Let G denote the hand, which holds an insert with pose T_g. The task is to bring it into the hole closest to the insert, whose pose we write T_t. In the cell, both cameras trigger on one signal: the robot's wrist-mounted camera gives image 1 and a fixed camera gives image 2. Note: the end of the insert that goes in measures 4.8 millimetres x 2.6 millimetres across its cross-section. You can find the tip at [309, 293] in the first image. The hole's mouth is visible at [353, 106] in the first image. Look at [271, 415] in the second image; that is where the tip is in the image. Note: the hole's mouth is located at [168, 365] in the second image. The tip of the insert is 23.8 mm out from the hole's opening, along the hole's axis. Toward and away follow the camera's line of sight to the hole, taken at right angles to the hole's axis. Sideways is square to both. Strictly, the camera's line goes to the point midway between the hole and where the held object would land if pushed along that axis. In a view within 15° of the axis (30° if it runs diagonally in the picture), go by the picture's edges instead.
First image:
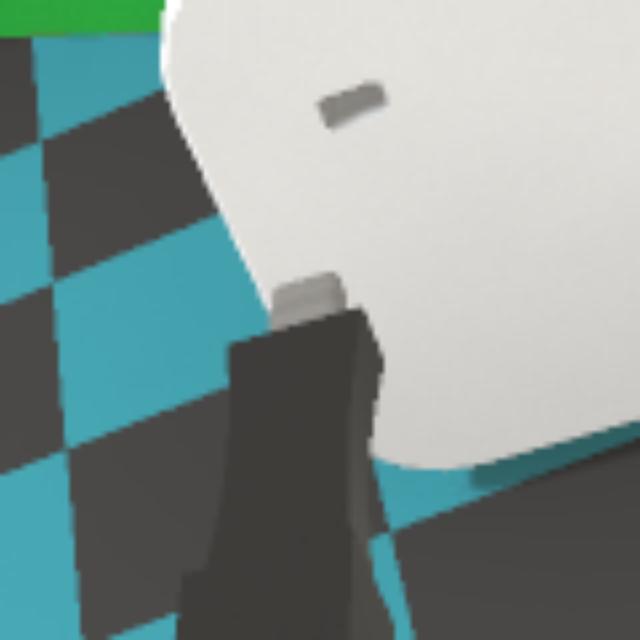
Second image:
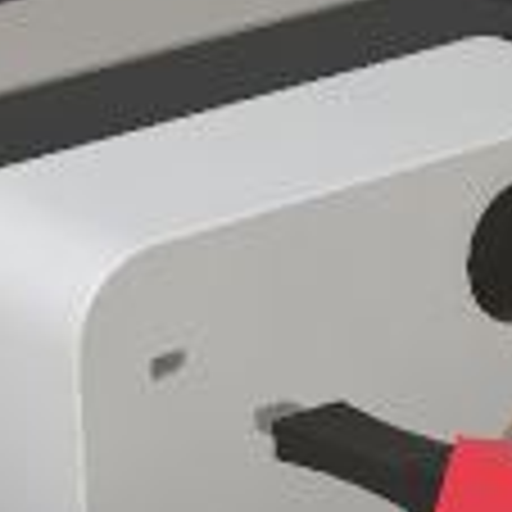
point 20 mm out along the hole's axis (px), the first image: [354, 266]
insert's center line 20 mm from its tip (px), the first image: [297, 476]
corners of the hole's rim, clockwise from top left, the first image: [314, 100], [379, 78], [392, 111], [328, 132]
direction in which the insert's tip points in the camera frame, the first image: [0.05, -0.73, 0.68]
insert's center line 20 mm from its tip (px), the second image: [379, 456]
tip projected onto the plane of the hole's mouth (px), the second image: [148, 359]
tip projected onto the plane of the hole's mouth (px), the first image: [312, 100]
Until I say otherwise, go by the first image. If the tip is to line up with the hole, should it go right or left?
right
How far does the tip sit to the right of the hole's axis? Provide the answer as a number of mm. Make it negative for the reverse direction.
-3.1
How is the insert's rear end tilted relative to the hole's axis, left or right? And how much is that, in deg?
left, 2°
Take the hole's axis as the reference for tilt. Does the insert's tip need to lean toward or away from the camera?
It needs to lean toward the camera.
